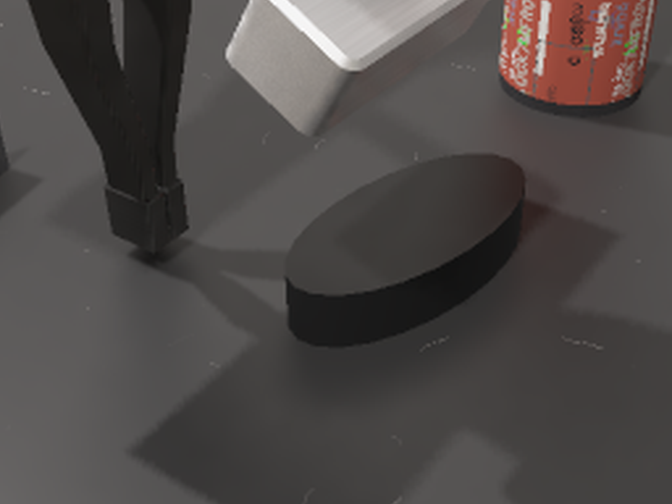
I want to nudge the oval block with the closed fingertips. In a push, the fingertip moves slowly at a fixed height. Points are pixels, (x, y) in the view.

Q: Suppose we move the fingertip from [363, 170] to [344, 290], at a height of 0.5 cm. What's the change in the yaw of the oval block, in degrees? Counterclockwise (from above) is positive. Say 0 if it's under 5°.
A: 29
